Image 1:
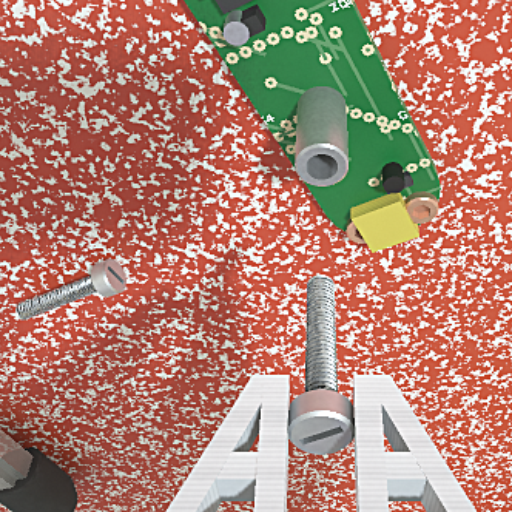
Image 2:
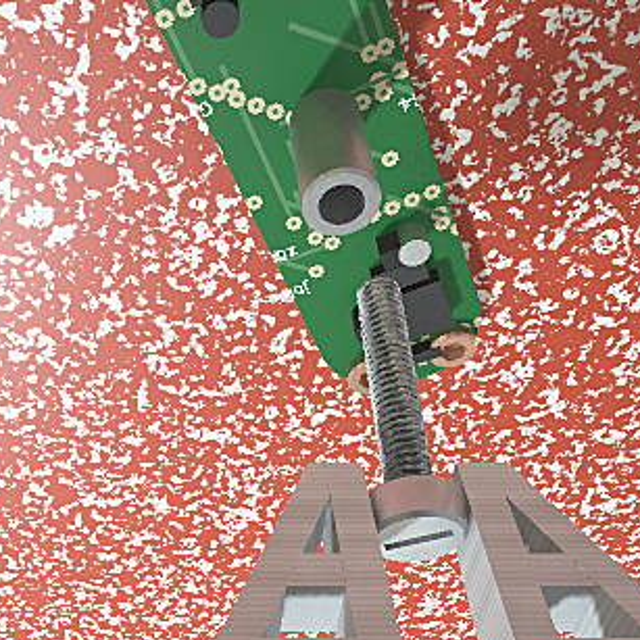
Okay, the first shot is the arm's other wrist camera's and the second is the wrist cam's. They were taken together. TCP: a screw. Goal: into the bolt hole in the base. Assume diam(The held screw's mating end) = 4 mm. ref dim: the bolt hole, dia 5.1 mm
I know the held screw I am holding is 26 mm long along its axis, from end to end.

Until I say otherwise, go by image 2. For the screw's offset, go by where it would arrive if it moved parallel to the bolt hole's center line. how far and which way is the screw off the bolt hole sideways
1.7 mm right
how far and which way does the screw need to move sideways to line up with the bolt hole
1.7 mm left
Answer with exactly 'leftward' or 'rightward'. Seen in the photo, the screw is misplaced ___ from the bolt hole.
rightward
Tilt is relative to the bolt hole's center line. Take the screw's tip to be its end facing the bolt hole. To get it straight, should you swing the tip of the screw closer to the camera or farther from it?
farther
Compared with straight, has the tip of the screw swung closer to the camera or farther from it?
closer
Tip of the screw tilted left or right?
Right
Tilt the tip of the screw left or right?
Left
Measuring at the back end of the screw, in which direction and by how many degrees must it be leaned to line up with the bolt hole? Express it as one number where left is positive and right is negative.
-2°
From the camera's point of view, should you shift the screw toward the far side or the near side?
The far side
